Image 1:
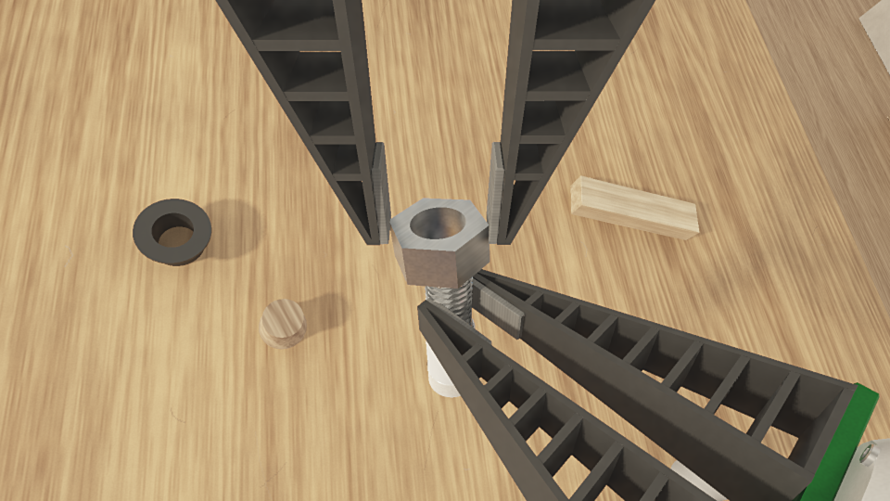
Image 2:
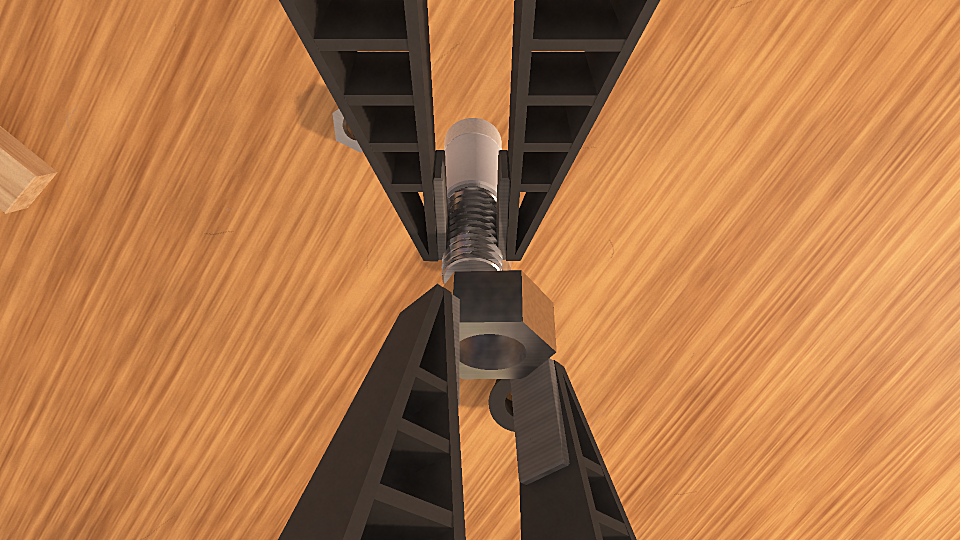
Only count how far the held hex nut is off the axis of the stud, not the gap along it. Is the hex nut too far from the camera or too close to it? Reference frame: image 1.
Too close to the camera, by 4.4 mm.

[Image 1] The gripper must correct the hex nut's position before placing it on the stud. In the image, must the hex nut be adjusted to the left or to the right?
To the right

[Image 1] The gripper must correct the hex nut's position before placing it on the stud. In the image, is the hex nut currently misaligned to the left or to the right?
To the left

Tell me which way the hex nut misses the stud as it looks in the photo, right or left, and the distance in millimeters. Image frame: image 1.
Left, 1.9 millimeters

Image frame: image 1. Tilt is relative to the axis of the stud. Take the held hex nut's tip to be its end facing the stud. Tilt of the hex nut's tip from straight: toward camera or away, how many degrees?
Toward, 5.3°

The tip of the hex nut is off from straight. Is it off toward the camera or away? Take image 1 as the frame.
toward

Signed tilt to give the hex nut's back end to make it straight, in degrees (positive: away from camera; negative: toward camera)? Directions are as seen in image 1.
-5.3°

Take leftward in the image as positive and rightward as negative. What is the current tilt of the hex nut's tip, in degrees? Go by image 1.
-2.5°
